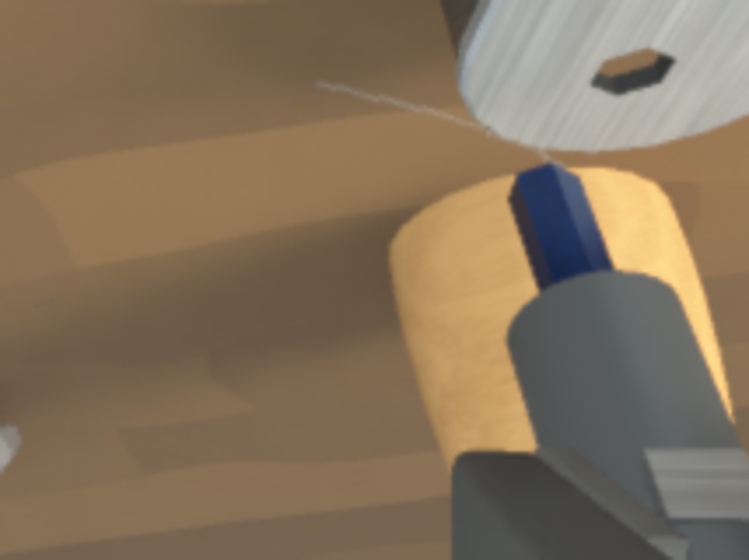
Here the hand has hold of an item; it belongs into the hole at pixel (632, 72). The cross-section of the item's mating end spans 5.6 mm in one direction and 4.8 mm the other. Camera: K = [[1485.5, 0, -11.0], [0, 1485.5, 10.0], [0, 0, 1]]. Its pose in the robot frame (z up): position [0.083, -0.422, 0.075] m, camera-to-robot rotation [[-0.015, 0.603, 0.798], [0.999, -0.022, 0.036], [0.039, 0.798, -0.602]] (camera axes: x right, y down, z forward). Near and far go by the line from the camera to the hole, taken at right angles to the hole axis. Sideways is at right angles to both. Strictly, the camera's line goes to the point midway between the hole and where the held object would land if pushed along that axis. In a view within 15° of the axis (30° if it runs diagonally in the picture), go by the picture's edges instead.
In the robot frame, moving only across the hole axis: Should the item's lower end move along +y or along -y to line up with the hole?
+y
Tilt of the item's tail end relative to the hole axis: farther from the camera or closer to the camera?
closer
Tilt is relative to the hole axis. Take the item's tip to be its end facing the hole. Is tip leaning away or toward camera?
away
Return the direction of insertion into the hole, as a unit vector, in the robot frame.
[0.00, 0.00, -1.00]
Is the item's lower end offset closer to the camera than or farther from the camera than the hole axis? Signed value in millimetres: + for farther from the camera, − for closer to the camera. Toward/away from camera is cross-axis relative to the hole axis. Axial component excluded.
+3.2
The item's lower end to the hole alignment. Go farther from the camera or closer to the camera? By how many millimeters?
closer, 3.2 mm
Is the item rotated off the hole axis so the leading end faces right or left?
left
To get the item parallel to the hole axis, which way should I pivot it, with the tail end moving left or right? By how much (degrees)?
left, 2.7 degrees
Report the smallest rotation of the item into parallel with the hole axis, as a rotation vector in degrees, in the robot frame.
[-3, 11, 0]
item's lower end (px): [542, 185]
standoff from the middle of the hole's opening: 5.6 mm
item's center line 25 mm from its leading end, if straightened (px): [641, 513]
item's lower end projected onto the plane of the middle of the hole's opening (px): [523, 123]
